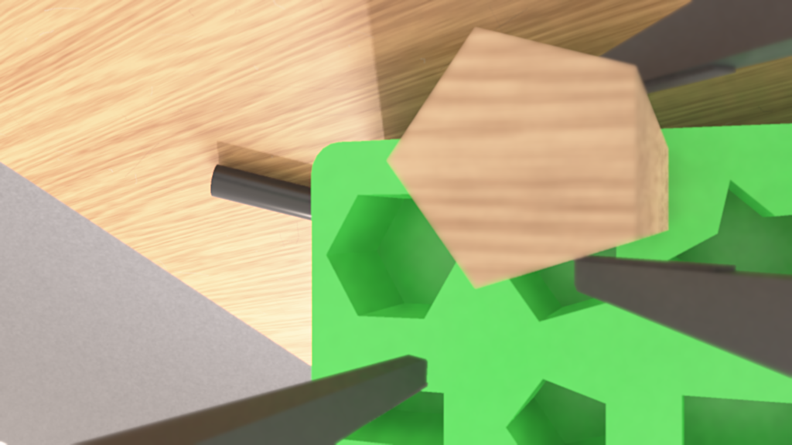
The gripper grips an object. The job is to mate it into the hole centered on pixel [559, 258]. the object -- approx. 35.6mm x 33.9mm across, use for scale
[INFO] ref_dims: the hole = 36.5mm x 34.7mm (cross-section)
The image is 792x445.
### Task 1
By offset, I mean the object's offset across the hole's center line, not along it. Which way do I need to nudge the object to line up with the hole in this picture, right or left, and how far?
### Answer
Left, 13.9 mm

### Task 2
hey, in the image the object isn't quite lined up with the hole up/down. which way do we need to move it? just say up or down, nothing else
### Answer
down

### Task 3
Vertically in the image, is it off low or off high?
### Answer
High
